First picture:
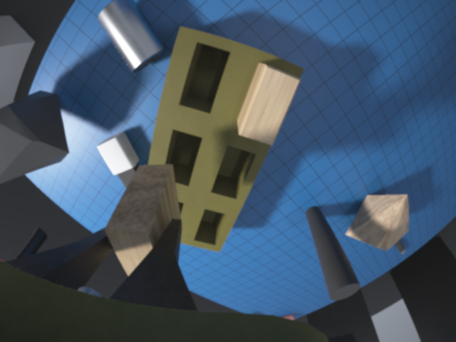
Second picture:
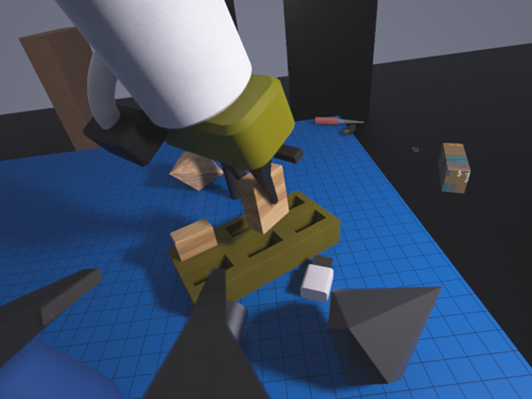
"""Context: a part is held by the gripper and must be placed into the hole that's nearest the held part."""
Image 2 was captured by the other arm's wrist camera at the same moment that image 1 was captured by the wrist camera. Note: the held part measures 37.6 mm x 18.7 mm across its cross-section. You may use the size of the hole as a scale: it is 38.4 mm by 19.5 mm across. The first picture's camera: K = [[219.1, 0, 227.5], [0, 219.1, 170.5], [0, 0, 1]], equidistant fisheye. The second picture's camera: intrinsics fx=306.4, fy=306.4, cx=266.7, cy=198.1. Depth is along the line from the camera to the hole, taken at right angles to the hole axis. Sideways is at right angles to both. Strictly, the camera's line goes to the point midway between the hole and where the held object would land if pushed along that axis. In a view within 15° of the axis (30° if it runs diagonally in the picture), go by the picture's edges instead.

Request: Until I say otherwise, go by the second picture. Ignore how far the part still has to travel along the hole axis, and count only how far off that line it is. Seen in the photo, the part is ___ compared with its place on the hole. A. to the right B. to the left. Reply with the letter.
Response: A

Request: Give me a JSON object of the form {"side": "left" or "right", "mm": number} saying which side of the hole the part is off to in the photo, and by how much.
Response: {"side": "right", "mm": 10.4}

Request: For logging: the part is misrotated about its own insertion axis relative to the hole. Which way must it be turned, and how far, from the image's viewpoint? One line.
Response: clockwise 18.4 degrees

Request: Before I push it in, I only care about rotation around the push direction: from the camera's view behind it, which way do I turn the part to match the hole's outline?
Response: Clockwise

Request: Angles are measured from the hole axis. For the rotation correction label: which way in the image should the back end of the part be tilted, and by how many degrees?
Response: Right, 2.5°
